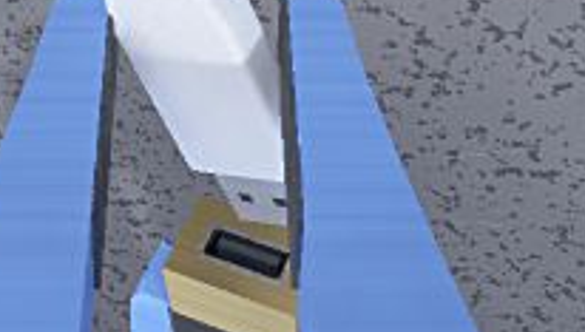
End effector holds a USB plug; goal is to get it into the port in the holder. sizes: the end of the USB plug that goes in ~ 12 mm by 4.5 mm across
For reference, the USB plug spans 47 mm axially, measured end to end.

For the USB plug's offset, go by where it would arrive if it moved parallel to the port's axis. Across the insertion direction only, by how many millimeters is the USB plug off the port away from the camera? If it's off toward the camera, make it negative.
-1.1 mm
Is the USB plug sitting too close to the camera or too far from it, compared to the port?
Too close
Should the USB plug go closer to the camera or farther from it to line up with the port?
Farther
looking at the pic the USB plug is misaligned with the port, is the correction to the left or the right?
to the left
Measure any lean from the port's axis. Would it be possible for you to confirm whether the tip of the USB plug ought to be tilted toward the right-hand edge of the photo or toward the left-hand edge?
It ought to be tilted toward the left-hand edge.
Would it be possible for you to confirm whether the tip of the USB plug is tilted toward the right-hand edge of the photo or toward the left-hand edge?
It is tilted toward the right-hand edge.
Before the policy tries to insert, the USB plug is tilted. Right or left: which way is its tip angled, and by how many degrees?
Right, 15 degrees
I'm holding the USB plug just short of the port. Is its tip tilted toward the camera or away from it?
Toward the camera.
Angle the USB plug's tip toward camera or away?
away
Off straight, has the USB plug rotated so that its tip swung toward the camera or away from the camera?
Toward the camera
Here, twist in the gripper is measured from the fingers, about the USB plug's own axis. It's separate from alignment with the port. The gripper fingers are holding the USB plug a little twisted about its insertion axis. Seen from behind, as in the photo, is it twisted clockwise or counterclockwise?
Clockwise
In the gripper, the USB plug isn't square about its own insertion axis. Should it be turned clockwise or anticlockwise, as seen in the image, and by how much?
anticlockwise, 26°
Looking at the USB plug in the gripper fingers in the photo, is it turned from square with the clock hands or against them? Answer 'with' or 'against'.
with
